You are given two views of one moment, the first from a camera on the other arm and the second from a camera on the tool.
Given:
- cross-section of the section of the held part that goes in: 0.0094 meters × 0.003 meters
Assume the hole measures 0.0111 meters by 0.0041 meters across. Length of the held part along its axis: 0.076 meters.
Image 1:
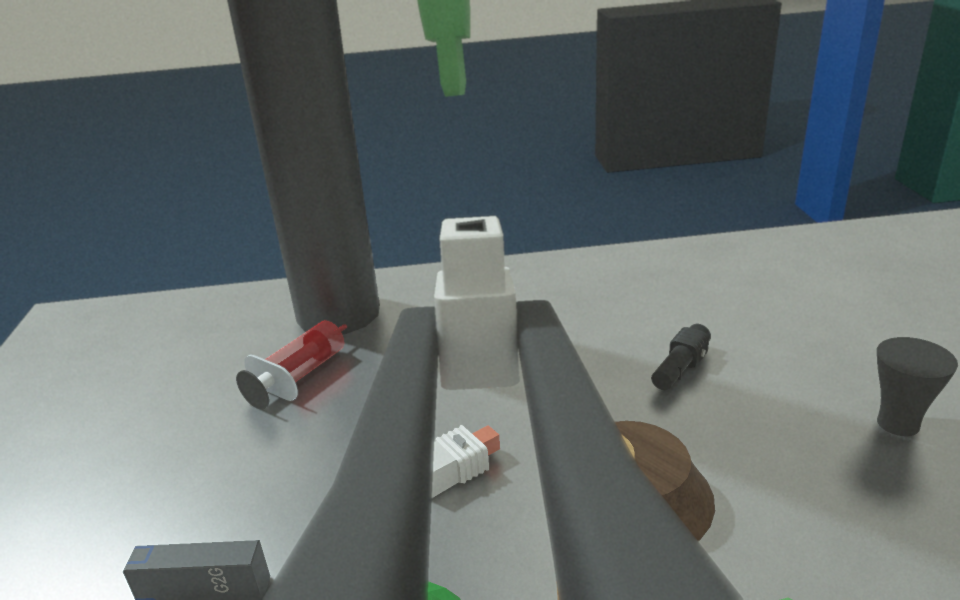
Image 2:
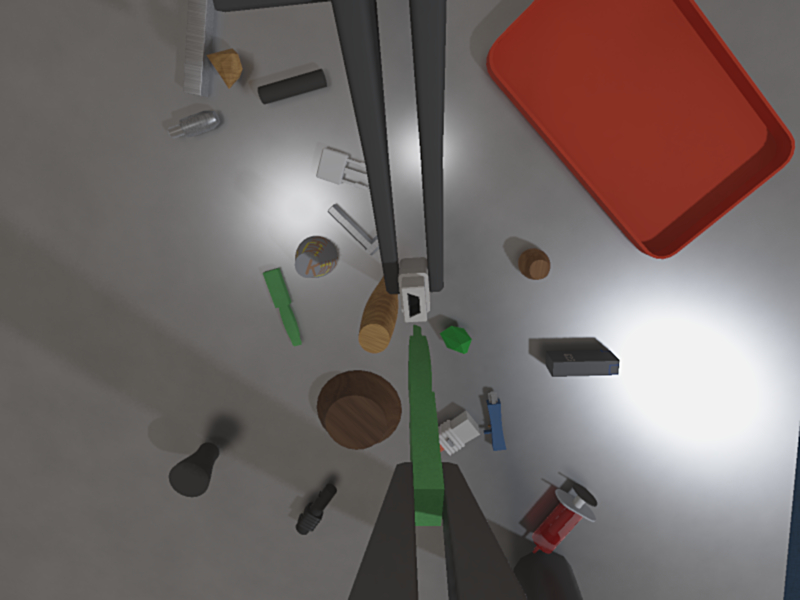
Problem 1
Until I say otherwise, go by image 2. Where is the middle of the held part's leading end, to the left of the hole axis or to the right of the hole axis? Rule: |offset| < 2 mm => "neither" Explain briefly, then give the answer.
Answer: Leading end at [416, 332], hole at [414, 305]
Gap along the axis ≈ 20.4 mm
Pushed straight in, it lands at [417, 303]
Its miss has a component of 2.9 px to the right
Scale that way ≈ 2.42 px/mm
Offset = 2.9 / 2.42 = 1.2 mm
=> neither
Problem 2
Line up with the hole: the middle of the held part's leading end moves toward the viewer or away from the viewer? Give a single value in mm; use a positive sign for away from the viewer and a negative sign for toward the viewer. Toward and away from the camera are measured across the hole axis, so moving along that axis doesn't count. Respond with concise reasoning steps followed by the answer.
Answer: Image 2: leading end at [416, 332], hole at [414, 305]
Image 1: leading end at [454, 95], hole at [470, 225]
Let g be the gap along the axis, d the offset away from image 2's camera, and s the offset to the right in image 2
s ≈ 1.2 mm
In image 2 it looks 10.1 mm out along the axis: 0.53 g + 0.85 d = 10.1
In image 1 it looks 19.9 mm out along the axis: 0.99 g + 0.17 d + 0.02 s = 19.9
Solving: g = 20.2 mm, d = -0.7 mm
=> 0.7
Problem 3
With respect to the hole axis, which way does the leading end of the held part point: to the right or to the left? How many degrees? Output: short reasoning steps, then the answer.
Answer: Leading end at [416, 332]
50 mm back along its center line: [422, 430]
If it were straight, that would be at [415, 431]
The difference has a component of 7.9 px to the right
At about 3.44 px/mm, that's 7.9 / 3.44 = 2.3 mm
Its rear end leans asin(2.3 / 50) = 3° that way, so its leading end points to the left
=> Left, 3°
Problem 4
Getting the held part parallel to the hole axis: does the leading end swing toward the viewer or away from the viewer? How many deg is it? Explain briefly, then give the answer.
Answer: If it were straight, the held part would be seen about 35° from end-on
It's seen about 35° from end-on
Its rear end leans 35 - 35 = 0°
=> 0°
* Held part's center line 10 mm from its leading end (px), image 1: [447, 26]
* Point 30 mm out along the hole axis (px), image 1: [459, 28]
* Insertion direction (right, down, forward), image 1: [0.06, 0.96, 0.27]
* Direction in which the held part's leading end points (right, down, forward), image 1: [0.10, 0.96, 0.27]
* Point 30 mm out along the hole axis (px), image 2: [413, 349]
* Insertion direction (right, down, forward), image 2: [0.03, -0.52, 0.85]
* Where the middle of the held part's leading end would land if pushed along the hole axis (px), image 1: [462, 227]
